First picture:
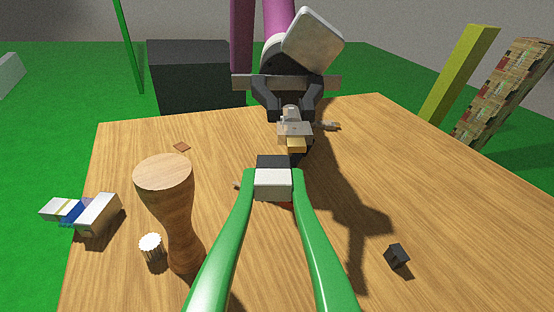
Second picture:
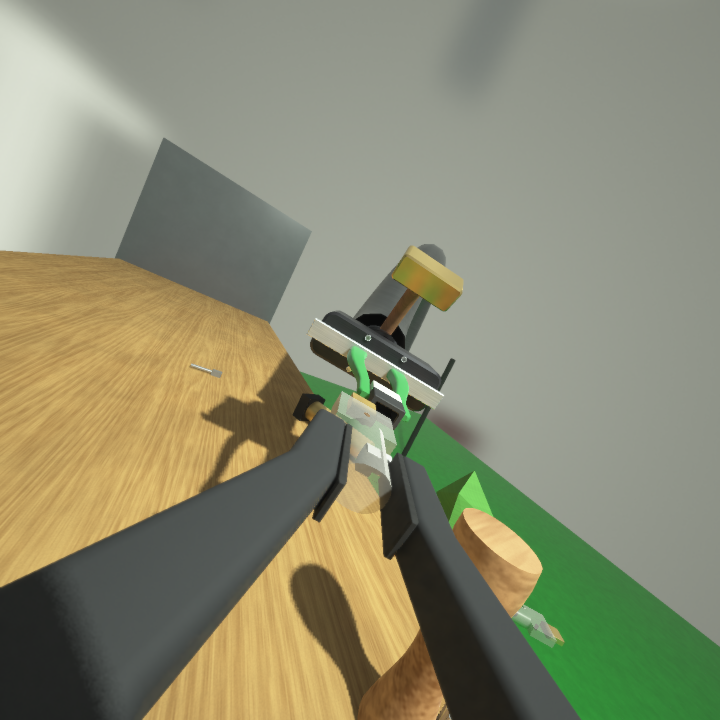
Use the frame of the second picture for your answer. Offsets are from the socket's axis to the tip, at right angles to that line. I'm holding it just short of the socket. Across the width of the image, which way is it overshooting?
To the left.
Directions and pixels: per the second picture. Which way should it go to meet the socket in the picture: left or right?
Right
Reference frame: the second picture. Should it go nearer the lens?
No
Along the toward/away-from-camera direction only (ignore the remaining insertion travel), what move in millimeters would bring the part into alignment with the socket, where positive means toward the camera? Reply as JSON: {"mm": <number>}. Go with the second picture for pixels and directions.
{"mm": -9.5}
